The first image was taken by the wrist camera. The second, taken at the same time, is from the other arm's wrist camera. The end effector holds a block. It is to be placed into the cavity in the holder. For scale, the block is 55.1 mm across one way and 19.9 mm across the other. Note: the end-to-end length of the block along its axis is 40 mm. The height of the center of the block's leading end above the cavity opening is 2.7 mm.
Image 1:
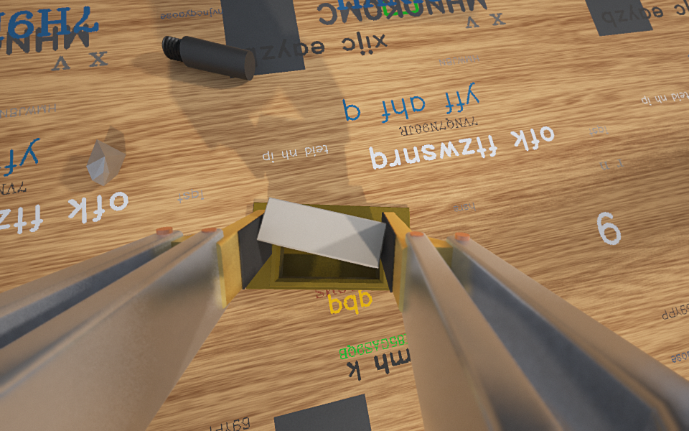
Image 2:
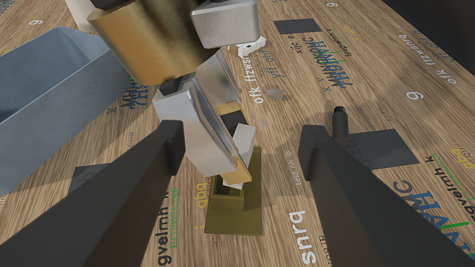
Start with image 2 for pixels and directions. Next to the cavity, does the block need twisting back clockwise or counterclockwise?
counterclockwise

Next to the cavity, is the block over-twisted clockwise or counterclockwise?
clockwise

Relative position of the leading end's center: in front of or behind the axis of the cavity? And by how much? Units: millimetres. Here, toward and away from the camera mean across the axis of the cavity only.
behind, 1 mm

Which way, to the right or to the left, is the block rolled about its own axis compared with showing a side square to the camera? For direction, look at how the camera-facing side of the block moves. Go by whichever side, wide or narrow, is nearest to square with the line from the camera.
left

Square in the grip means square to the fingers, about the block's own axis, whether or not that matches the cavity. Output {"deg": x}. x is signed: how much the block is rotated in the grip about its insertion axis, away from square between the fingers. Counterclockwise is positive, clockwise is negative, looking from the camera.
{"deg": -11.7}

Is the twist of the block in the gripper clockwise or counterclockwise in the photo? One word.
clockwise

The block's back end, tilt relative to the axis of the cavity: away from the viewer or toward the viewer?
away
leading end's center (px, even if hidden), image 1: [328, 239]
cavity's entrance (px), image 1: [330, 257]
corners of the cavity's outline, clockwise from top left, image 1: [280, 234], [380, 237], [380, 279], [277, 278]
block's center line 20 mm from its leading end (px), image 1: [325, 236]
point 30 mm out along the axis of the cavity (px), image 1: [331, 258]
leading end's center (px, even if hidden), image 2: [238, 167]
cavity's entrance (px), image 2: [229, 169]
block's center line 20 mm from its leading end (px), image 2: [239, 155]
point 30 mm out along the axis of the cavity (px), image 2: [229, 153]
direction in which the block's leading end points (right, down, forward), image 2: [-0.06, 0.70, 0.71]
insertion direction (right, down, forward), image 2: [-0.01, 0.65, 0.76]
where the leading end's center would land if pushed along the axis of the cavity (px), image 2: [238, 168]
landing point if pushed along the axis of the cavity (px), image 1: [328, 240]

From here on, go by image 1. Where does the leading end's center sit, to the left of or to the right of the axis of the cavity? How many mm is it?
left, 1 mm

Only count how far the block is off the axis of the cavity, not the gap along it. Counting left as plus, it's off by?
1 mm
